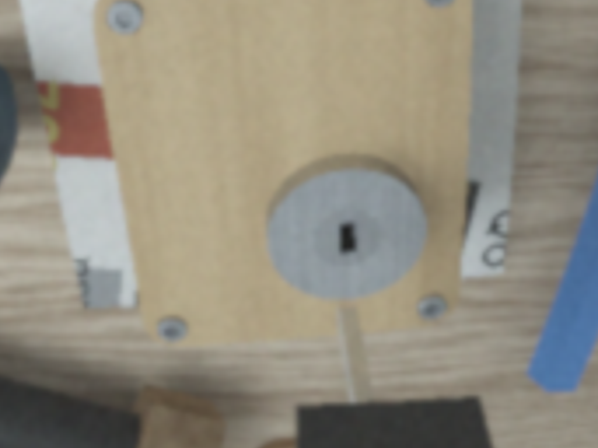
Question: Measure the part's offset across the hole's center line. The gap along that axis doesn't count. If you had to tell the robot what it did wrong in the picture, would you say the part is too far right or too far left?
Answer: I'd say it's too far left.
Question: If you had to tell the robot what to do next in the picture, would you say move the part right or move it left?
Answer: I'd say move it right.
